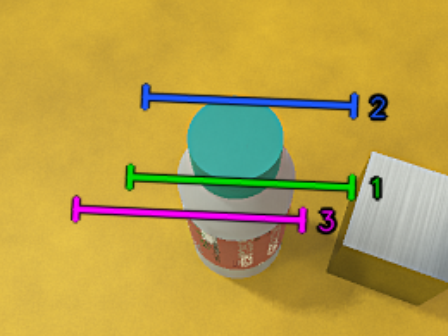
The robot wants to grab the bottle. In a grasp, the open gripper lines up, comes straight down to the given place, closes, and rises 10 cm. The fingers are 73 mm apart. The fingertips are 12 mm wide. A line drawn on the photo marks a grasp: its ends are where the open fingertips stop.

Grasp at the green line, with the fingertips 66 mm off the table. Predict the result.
It's held firmly, and lifts cleanly.
